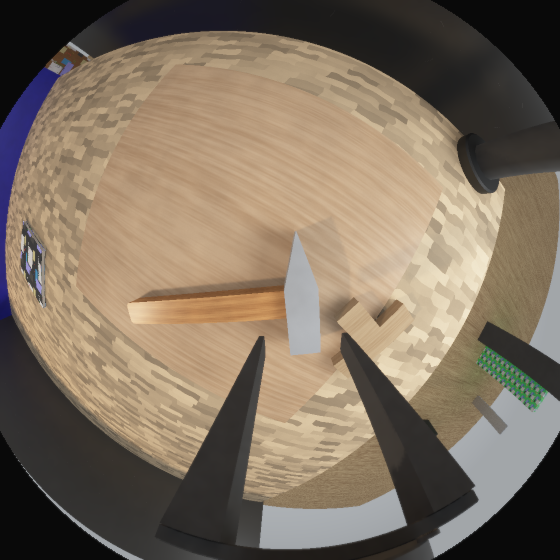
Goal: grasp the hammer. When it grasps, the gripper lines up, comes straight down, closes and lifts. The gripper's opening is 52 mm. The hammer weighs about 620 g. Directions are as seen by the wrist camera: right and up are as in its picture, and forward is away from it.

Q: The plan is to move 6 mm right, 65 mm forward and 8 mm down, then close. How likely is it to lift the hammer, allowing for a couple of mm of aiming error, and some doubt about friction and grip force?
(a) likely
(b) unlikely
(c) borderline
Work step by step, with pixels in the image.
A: Open fingertips: (275, 331) and (326, 329)
Their height above the table: 8 mm
Way in: clear.
The fingers overlap it by 21 mm from their tips.
Width at the pads: 29 mm
Once gripped, the pads press on it head-on.
Weight: about 620 g
Center of mass: (290, 305), 33 mm horizontally from the middle of where it's gripped
The pads can hold that.
Answer: a

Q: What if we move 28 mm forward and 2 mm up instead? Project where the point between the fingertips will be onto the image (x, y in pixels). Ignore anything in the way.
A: (299, 330)

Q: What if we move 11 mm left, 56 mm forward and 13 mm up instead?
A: (285, 312)
